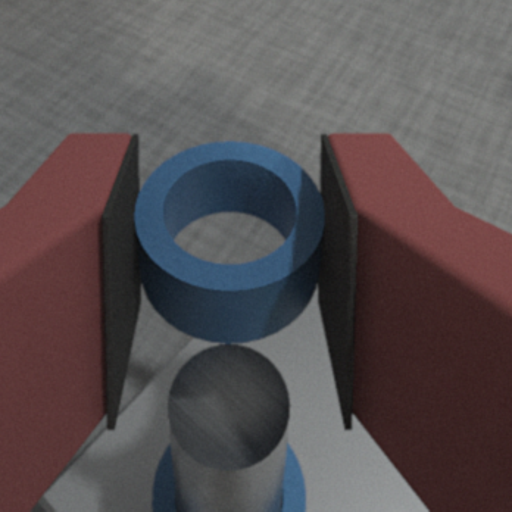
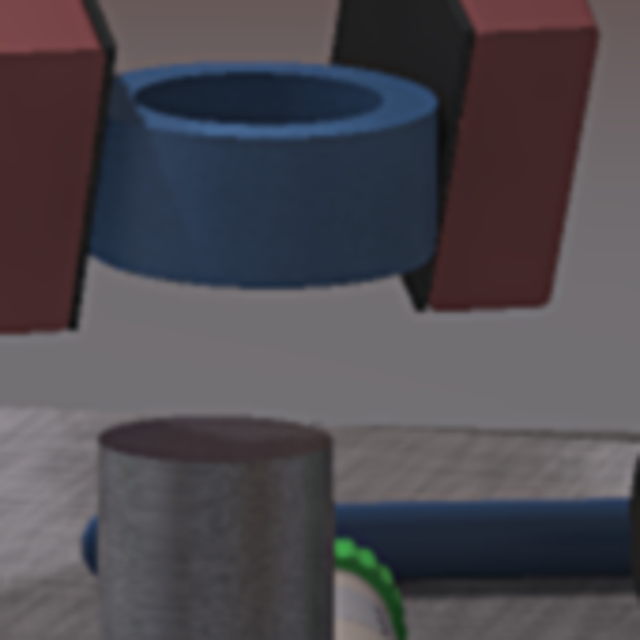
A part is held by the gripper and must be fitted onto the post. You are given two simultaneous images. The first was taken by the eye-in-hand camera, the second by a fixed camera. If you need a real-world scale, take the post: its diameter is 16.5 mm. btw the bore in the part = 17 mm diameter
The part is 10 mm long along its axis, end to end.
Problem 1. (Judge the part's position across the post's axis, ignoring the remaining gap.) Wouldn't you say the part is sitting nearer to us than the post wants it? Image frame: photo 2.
Yes
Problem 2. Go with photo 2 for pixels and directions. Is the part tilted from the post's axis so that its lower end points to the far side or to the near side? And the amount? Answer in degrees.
3° to the far side
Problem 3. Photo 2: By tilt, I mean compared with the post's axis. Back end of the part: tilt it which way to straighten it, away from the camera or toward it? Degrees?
Away from the camera, 3°
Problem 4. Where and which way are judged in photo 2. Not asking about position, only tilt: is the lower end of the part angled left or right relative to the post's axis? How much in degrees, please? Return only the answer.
1° left
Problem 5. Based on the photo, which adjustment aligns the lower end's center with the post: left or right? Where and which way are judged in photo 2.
Left
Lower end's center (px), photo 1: (229, 261)
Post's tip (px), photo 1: (228, 403)
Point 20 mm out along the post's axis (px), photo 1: (228, 320)
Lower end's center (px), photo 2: (257, 248)
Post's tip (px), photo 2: (215, 439)
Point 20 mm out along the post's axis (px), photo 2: (212, 156)
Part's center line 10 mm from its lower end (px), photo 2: (258, 104)
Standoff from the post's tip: 15.5 mm
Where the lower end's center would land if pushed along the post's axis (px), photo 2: (259, 471)
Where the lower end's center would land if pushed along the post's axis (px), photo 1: (229, 325)
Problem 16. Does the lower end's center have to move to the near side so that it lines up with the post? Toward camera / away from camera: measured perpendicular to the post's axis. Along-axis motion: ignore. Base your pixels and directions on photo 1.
Yes
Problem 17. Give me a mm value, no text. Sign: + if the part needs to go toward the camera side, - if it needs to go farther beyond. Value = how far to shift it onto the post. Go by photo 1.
11.1
